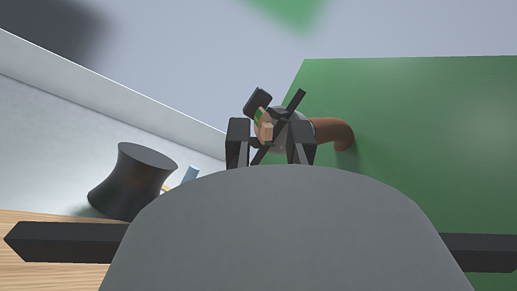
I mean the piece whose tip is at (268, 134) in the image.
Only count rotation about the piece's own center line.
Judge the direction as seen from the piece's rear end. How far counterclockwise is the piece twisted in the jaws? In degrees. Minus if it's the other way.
-30
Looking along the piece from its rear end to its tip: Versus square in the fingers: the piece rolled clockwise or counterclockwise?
Clockwise
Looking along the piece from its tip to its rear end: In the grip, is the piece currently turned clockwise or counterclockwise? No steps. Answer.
Counterclockwise
